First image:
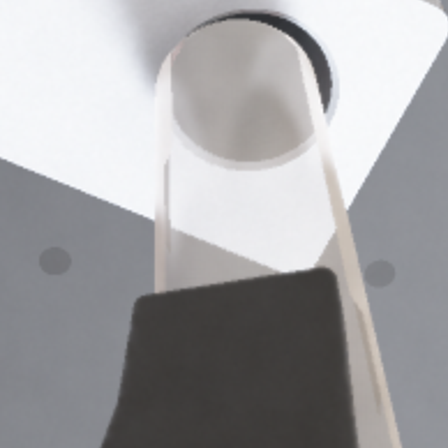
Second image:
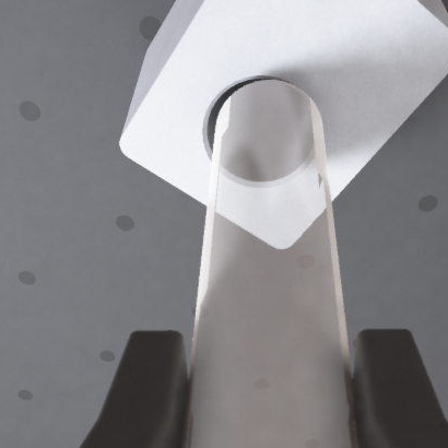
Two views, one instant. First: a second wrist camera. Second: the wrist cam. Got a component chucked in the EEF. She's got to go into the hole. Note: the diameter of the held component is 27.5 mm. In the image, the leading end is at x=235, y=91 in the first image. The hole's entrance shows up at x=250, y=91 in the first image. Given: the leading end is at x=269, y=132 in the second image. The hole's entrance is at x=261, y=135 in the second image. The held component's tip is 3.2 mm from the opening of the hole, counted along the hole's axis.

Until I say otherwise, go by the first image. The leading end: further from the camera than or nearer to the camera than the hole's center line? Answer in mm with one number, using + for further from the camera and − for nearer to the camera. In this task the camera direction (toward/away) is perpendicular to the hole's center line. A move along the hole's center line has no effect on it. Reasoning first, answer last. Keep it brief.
The first image: leading end at x=235, y=91, hole at x=250, y=91
The second image: leading end at x=269, y=132, hole at x=261, y=135
Let g be the gap along the axis, d the offset away from the first image's camera, and s the offset to the right in the first image
s ≈ -2.5 mm
In the first image it looks -0.3 mm out along the axis: 0.44 g + 0.9 d + 0.01 s = -0.3
In the second image it looks 2.0 mm across the axis (right is positive): -1.0 d - 0.04 s = 2.0
Solving: g = 3.3 mm, d = -1.9 mm
Answer: -1.9

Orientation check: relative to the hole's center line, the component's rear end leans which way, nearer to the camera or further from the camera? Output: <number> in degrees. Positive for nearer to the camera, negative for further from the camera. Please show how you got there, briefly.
If it were straight, the component would be seen about 26° from end-on
It's seen about 26° from end-on
Its rear end leans 26 - 26 = 0°
Answer: 0

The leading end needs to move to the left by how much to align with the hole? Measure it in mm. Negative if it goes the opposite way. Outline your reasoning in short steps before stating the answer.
Leading end at x=235, y=91, hole at x=250, y=91
Gap along the axis ≈ 3.2 mm
Pushed straight in, it lands at x=235, y=83
Its miss has a component of 14.7 px to the left
Scale that way ≈ 5.8 px/mm
Offset = 14.7 / 5.8 = 2.5 mm
Answer: -2.5
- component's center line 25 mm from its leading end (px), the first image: x=244, y=163
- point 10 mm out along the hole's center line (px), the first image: x=254, y=118
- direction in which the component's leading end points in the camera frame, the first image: [-0.08, -0.30, 0.95]
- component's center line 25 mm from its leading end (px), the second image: x=269, y=182
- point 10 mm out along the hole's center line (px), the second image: x=261, y=154
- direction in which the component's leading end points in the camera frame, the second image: [0.02, -0.73, 0.69]
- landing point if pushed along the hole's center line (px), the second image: x=269, y=126

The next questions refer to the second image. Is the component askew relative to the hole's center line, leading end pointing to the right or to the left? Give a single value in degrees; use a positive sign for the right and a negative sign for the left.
0
